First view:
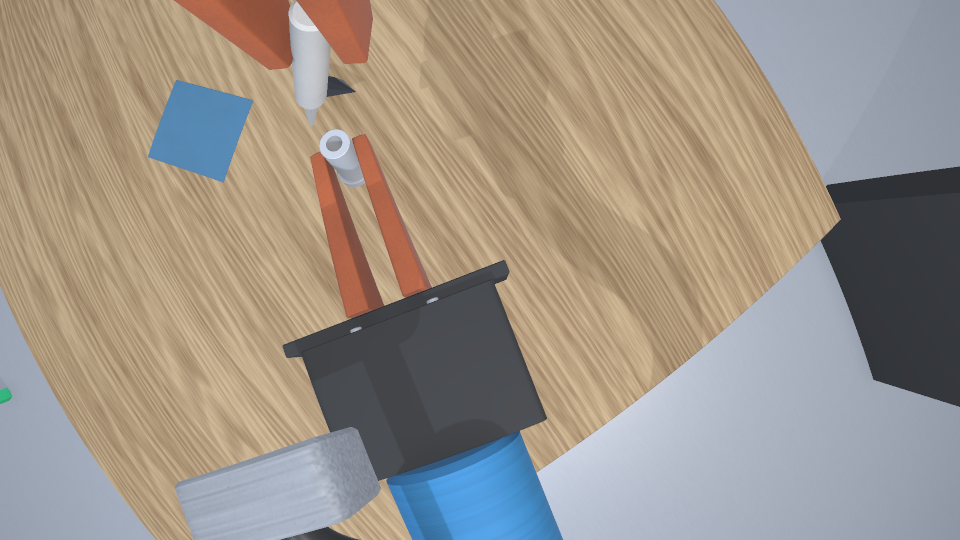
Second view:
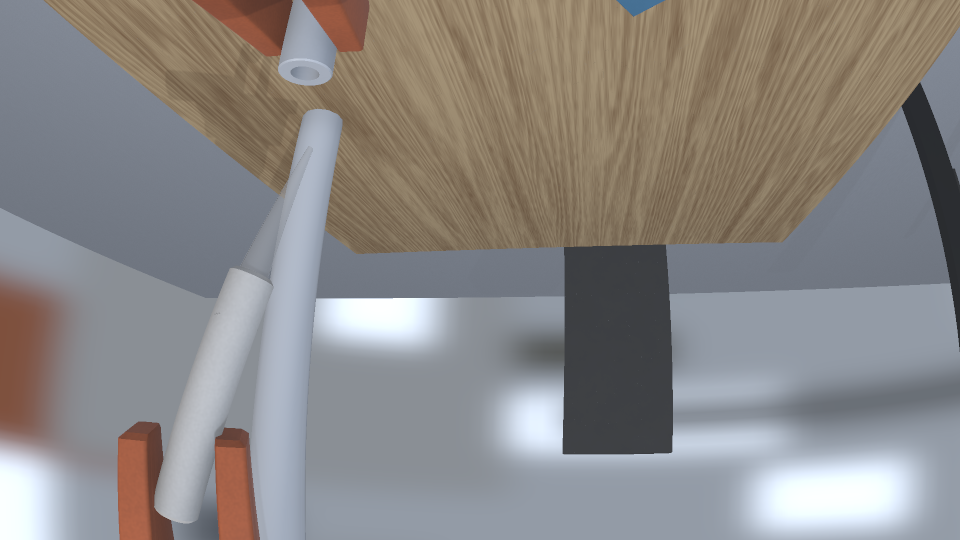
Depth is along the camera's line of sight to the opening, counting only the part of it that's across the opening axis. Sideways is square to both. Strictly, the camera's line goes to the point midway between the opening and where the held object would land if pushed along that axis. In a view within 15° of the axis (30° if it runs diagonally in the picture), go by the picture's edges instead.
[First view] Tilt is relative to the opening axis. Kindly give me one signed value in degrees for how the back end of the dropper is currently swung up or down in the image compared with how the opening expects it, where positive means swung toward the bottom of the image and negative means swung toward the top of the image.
+5°
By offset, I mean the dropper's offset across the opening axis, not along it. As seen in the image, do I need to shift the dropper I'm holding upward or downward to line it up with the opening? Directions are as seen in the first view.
downward
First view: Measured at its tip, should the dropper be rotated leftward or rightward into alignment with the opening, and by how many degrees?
Rightward, 18°
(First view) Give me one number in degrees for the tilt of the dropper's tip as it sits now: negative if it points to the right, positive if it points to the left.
+18°
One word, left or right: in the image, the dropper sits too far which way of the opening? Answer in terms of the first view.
left
